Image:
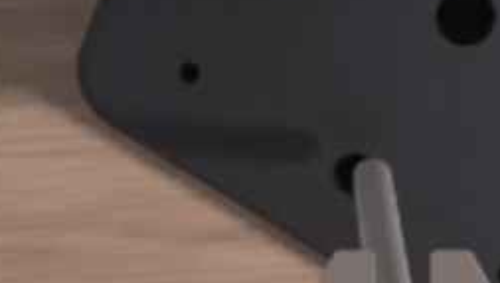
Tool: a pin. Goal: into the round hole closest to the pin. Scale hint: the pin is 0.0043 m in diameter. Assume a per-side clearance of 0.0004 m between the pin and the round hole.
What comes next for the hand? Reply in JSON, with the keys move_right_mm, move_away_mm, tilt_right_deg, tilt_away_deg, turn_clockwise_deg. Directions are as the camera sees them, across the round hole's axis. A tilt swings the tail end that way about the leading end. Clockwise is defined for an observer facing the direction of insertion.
{"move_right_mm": -2.0, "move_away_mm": 3.2, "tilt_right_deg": -1, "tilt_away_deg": 1, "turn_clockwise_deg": 0}
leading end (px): x=371, y=175
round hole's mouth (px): x=355, y=176
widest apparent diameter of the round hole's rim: 42 px
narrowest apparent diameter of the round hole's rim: 40 px
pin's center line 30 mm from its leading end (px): x=386, y=269
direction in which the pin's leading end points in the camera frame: [-0.06, -0.41, 0.91]
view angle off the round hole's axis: 19 degrees
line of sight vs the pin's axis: 18 degrees

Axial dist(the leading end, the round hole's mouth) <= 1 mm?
no
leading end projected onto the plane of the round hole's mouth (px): x=369, y=149
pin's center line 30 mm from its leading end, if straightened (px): x=382, y=274
